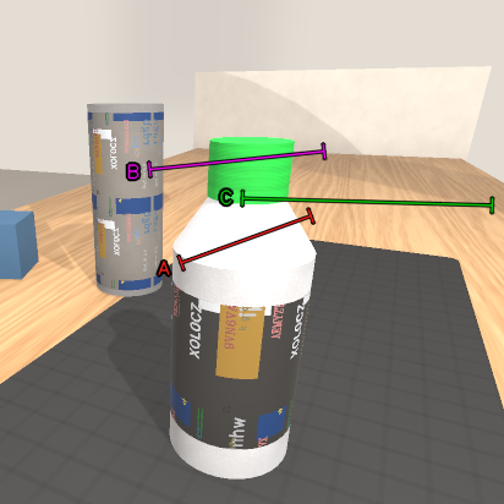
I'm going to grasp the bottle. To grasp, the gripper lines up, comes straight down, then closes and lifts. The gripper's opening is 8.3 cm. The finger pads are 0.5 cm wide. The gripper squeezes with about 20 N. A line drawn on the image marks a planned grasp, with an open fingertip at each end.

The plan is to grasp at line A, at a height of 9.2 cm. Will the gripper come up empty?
No.
